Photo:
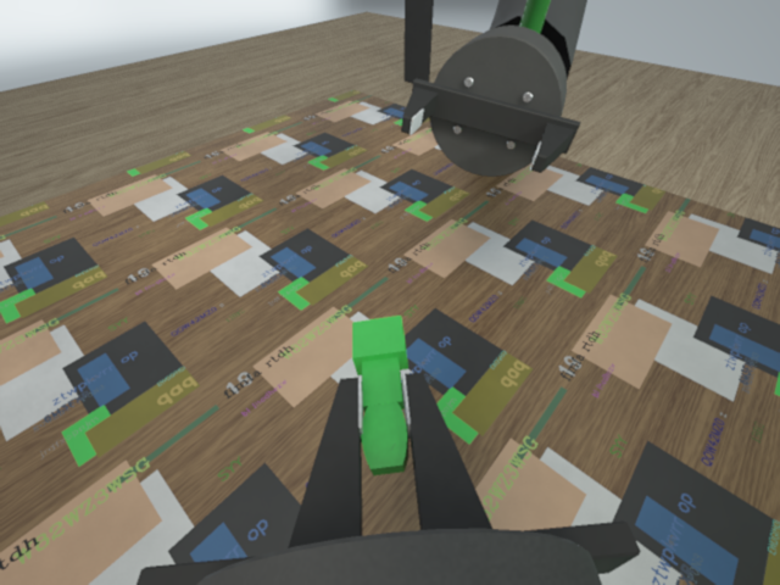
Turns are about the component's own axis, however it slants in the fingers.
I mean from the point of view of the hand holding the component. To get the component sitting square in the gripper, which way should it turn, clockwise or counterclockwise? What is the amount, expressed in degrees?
clockwise, 6.1 degrees

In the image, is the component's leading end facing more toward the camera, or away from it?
away

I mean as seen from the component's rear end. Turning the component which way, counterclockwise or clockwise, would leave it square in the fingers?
clockwise

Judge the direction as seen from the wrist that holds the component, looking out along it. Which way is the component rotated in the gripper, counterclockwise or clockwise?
counterclockwise
